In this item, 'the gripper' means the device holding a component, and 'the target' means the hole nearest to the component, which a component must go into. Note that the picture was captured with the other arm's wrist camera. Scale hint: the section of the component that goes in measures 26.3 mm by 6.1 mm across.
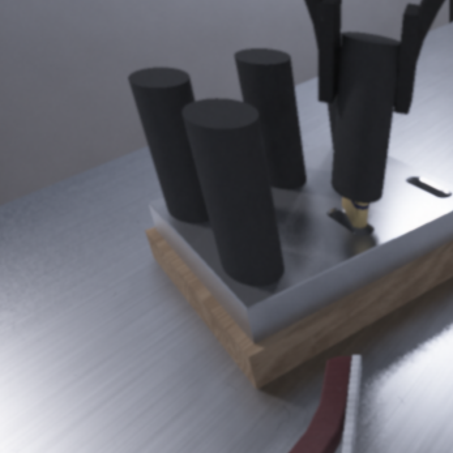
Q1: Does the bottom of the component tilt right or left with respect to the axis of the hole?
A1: Left
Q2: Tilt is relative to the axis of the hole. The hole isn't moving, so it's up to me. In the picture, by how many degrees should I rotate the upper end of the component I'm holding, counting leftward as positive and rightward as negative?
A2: 10.3°
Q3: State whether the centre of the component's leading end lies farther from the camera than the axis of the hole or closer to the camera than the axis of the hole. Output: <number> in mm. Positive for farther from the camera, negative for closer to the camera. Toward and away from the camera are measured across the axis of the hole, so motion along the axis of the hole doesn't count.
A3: -1
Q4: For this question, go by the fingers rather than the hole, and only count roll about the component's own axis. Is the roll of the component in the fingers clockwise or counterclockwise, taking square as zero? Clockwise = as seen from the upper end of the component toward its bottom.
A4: Counterclockwise
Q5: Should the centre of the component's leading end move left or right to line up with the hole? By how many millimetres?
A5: Left, 2 mm
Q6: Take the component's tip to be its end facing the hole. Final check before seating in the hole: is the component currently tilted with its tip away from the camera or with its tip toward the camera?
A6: It is tilted with its tip 6.1° toward the camera.
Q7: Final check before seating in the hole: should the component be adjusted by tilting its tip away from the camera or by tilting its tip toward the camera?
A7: It should be adjusted by tilting its tip 6.1° away from the camera.
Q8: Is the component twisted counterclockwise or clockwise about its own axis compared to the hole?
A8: Clockwise
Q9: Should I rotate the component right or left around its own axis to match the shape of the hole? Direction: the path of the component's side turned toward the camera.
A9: Right
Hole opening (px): (350, 221)
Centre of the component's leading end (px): (353, 215)
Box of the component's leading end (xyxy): [341, 204, 367, 227]
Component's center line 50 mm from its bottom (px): (365, 100)
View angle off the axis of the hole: 59.4°
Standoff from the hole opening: 3 mm
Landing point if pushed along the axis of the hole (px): (354, 221)
